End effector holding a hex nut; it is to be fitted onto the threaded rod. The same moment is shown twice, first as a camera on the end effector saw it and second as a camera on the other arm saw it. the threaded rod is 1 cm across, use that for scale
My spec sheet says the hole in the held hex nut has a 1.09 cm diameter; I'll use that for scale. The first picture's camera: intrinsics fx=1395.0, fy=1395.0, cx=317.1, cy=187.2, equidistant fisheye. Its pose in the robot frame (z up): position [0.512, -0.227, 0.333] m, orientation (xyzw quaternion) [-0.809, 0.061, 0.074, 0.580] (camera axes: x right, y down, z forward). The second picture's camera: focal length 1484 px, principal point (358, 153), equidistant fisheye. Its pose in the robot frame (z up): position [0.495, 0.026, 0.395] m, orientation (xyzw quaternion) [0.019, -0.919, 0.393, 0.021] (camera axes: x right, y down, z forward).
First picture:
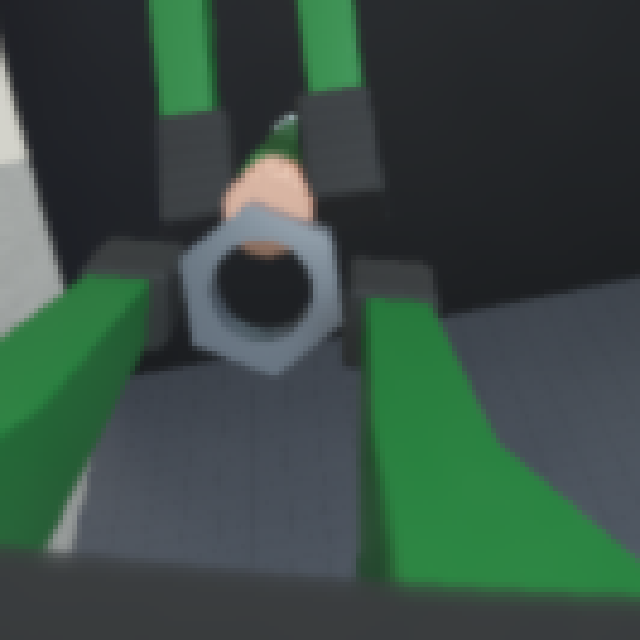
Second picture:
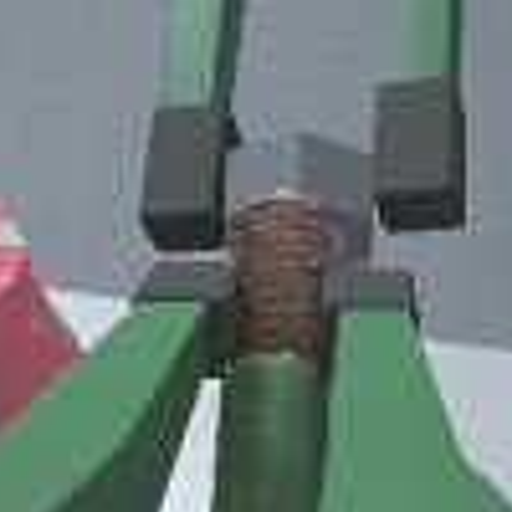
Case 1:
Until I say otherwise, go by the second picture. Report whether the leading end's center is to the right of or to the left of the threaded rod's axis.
right
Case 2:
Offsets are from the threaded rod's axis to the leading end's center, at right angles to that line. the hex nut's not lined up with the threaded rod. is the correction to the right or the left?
to the left
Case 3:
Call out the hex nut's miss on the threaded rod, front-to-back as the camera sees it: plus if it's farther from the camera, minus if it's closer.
+7.1 mm
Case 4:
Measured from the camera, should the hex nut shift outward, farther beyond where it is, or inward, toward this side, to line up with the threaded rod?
Inward
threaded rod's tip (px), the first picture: (266, 214)
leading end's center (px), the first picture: (266, 280)
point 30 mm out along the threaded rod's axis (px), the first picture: (244, 256)
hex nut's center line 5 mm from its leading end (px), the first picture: (263, 286)
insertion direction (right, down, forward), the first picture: [0.03, -0.11, 0.99]
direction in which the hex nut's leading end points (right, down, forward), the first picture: [0.02, -0.06, 1.00]
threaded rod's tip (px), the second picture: (286, 216)
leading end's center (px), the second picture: (299, 242)
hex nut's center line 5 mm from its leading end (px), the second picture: (301, 202)
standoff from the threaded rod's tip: 1.1 mm
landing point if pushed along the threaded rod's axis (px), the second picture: (298, 250)
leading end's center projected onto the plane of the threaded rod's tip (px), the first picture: (266, 278)
